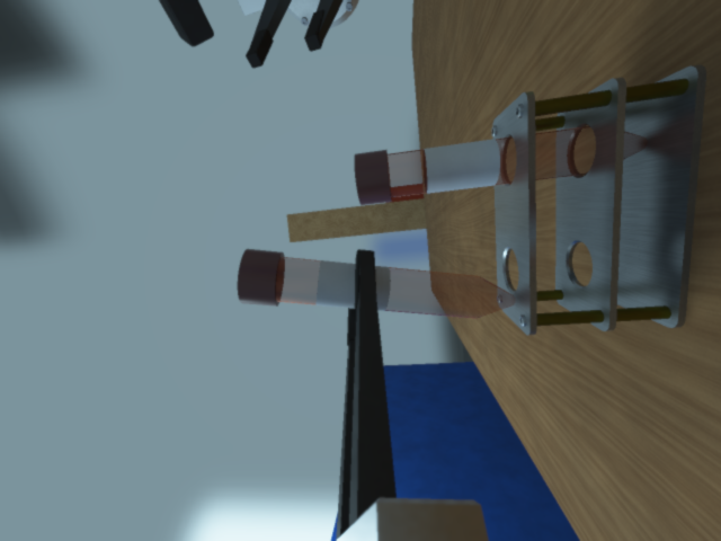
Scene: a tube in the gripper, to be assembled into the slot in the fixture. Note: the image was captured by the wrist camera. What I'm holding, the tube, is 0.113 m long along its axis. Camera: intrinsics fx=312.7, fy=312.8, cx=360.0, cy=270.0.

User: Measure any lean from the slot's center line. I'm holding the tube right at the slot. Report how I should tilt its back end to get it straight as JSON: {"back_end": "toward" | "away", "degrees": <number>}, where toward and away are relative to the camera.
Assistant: {"back_end": "away", "degrees": 14.7}
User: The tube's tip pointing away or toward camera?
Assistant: away
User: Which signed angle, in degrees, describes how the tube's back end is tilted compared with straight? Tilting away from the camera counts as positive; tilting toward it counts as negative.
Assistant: -14.7°
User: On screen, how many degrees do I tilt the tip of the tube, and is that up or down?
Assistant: 9.2°, up
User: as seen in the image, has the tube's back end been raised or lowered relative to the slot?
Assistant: it's been raised.
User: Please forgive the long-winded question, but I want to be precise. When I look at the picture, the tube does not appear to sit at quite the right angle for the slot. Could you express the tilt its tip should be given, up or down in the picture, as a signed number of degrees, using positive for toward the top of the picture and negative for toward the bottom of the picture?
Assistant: +9.2°
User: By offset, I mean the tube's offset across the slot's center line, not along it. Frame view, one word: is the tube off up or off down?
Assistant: down
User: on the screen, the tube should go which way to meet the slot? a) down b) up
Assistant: b
